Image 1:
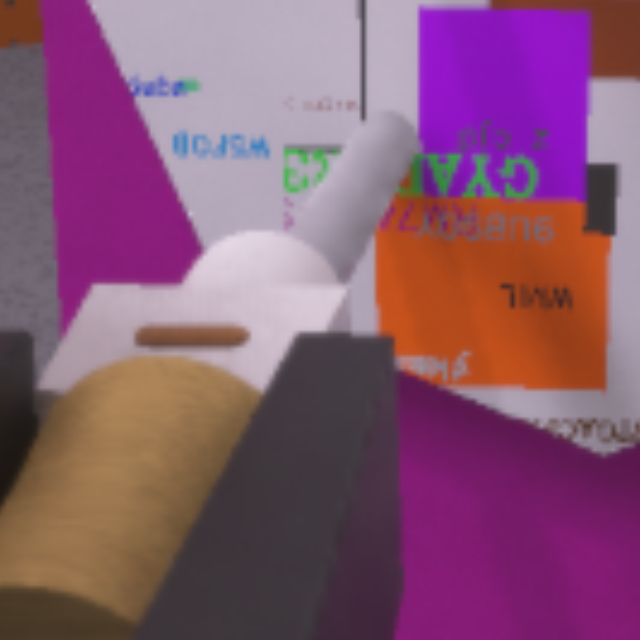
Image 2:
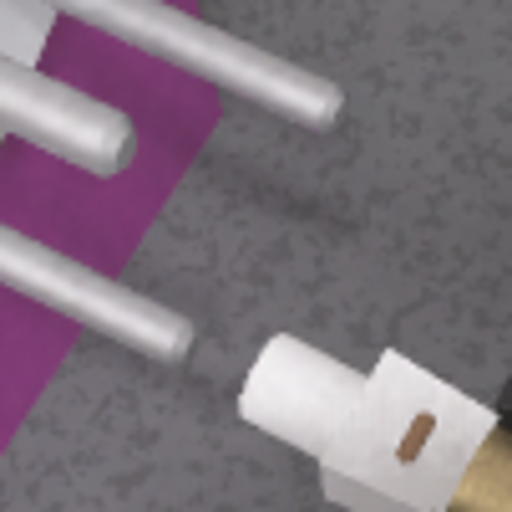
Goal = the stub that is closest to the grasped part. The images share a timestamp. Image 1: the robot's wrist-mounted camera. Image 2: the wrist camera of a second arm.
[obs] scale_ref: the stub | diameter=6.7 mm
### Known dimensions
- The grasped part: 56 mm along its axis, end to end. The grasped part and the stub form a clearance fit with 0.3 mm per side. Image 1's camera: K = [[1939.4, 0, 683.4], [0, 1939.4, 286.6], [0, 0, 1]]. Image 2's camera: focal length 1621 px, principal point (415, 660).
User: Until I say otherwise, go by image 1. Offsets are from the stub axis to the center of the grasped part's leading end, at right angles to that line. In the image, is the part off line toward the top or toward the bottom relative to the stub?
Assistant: Toward the top
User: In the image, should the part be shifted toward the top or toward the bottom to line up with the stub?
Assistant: Toward the bottom
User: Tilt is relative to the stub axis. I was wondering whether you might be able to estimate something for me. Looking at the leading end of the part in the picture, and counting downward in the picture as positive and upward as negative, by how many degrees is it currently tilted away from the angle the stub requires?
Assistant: -3°
